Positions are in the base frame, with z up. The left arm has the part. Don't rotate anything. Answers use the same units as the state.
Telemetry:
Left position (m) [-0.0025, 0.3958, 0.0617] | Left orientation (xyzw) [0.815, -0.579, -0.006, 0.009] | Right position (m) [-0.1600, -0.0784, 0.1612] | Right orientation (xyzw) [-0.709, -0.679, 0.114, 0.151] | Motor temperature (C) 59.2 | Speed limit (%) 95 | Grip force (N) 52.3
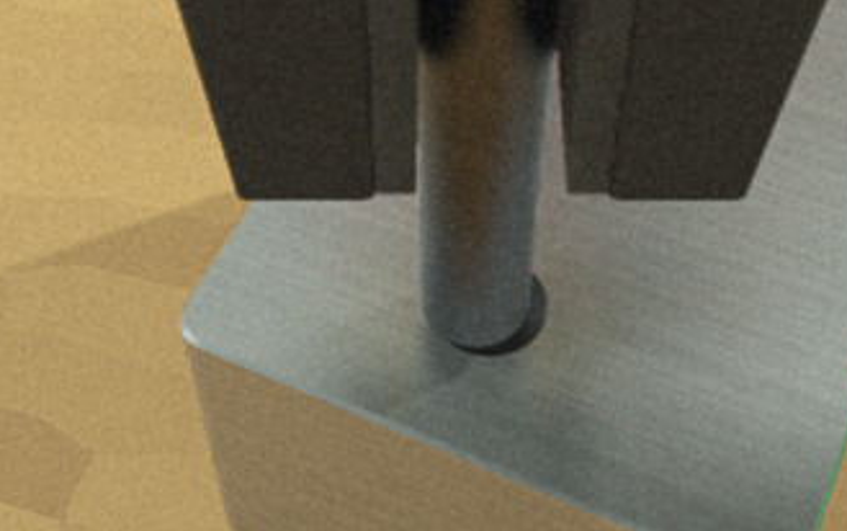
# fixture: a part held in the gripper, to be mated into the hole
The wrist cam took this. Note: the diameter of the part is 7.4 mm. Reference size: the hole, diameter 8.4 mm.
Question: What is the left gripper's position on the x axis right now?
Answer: -0.0025 m
